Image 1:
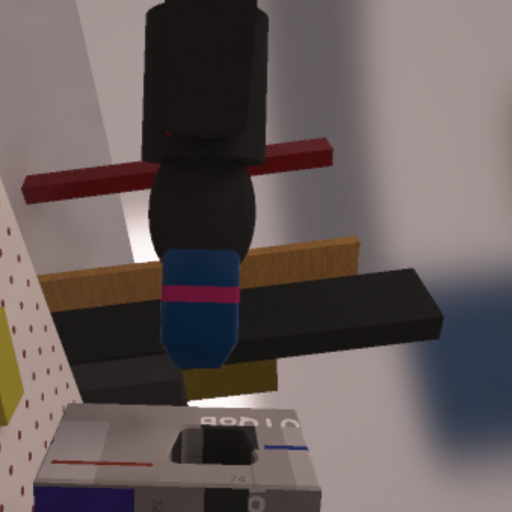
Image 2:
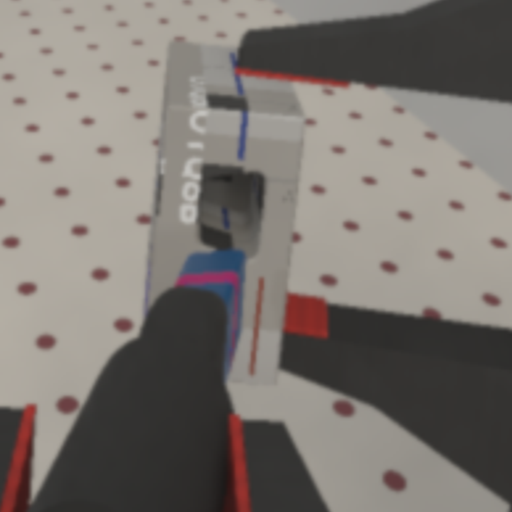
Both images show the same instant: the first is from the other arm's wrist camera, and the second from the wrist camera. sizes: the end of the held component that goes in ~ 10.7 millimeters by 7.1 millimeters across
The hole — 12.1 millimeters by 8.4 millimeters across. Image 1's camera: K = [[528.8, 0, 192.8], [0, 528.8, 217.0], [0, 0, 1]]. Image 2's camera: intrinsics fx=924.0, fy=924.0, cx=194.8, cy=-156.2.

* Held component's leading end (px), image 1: [197, 364]
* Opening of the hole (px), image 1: [211, 443]
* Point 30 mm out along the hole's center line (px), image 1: [219, 241]
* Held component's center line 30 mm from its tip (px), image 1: [203, 155]
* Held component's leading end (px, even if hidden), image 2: [219, 274]
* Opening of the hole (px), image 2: [231, 215]
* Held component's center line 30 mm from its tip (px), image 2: [159, 437]
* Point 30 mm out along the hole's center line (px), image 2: [249, 349]
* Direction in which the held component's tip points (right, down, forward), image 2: [0.21, -0.03, 0.98]
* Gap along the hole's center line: 11.3 mm
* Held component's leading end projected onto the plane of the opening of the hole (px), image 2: [215, 230]
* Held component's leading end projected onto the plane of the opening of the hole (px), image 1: [195, 435]
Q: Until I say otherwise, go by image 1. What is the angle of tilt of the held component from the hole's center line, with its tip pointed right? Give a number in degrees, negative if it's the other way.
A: 0
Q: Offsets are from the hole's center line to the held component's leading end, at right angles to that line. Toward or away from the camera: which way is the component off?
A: Away from the camera
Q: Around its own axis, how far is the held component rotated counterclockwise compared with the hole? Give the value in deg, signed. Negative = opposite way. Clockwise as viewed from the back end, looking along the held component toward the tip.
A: 2
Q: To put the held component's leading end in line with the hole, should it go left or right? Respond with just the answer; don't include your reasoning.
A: Right
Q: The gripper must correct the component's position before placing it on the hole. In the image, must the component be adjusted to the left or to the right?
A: To the right
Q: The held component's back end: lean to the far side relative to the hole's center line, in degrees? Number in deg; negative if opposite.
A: 13
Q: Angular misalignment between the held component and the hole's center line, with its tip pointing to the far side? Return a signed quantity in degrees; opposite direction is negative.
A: -13
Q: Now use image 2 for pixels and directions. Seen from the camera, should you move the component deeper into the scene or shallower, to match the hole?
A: Shallower
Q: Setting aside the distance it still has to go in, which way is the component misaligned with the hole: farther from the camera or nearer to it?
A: Farther
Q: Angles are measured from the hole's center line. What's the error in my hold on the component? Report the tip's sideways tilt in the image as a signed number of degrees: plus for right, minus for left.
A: 13°
